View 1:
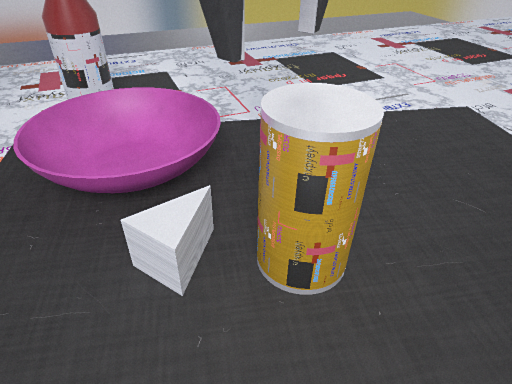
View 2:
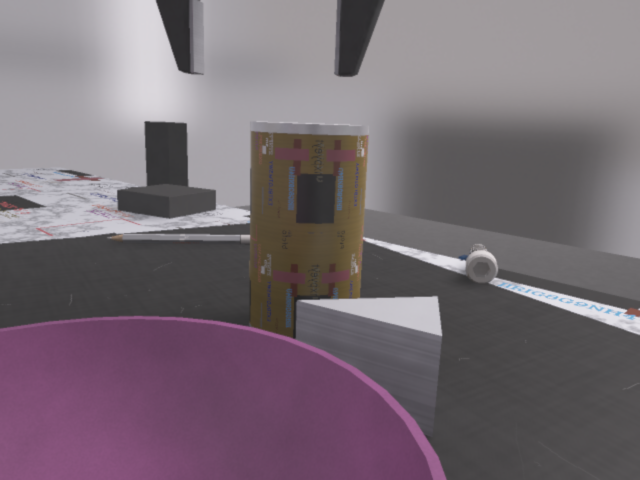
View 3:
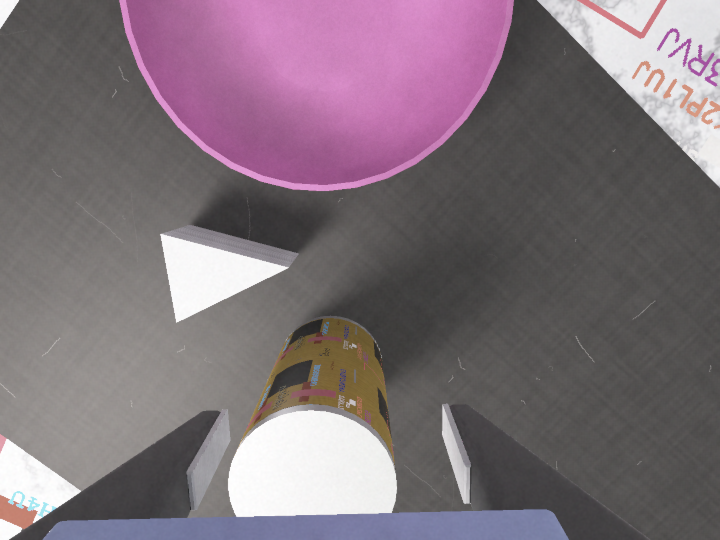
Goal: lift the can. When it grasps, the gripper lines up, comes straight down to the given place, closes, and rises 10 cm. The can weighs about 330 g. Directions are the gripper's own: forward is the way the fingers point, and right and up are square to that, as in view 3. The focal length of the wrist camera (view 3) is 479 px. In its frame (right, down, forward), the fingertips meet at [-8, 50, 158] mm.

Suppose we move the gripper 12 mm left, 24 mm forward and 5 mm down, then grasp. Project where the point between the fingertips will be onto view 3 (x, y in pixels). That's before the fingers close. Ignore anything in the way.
[308, 403]

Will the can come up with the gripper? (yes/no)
no
